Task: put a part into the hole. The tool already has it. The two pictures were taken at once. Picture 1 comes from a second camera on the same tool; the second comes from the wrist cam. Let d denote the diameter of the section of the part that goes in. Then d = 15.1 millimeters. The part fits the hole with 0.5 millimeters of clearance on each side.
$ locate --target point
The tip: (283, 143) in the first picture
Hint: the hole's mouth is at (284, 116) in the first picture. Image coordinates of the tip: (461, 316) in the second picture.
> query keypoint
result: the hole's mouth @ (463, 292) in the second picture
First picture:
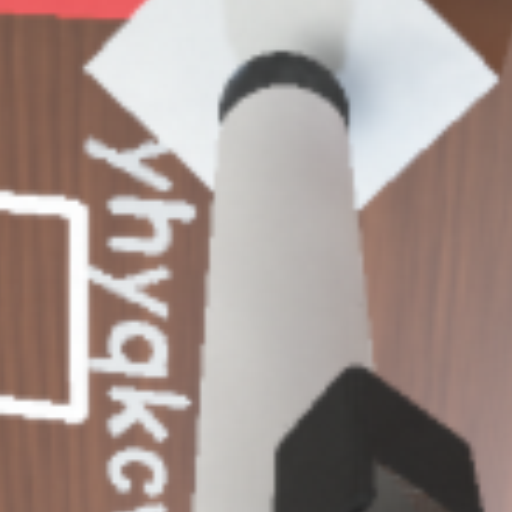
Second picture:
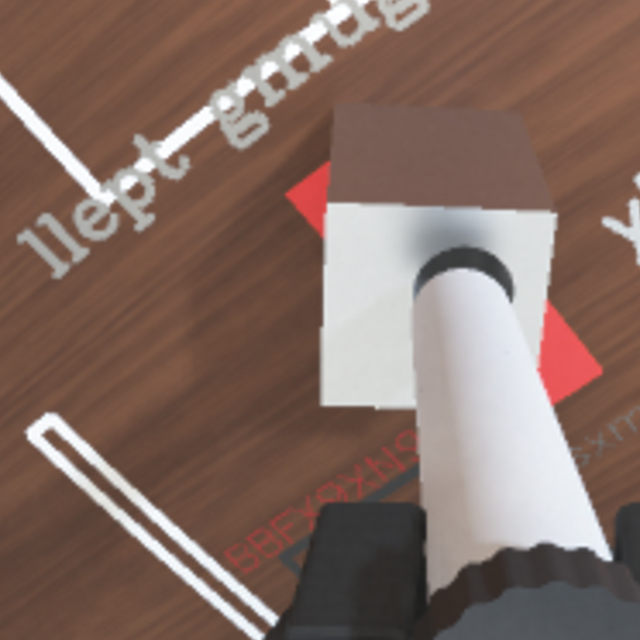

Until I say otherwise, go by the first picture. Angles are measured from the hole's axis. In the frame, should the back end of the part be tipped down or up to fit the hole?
up
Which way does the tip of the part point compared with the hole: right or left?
Left
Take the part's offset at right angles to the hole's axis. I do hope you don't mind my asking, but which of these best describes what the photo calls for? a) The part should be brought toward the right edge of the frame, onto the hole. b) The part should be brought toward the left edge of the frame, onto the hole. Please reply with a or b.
b
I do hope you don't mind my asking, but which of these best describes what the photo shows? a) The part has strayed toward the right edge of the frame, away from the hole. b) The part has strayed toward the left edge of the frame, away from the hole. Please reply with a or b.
a
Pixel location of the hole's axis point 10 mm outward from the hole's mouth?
(267, 138)
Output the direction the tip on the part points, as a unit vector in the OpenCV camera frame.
[-0.02, -0.60, 0.80]
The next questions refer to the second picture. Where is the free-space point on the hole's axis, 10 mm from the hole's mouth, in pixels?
(468, 322)
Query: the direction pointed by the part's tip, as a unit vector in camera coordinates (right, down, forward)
[-0.10, -0.31, 0.95]
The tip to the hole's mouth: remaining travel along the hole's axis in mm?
11.4 mm
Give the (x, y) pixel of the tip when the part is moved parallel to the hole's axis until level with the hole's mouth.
(456, 283)
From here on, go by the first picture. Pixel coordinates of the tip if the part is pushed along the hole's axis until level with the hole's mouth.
(301, 118)
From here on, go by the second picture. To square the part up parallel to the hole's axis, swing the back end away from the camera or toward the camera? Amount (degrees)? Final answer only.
away, 14°
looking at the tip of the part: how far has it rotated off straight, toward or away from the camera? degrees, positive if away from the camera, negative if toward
+14°
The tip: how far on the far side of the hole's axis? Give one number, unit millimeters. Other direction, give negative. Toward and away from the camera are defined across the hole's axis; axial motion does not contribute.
-1.9
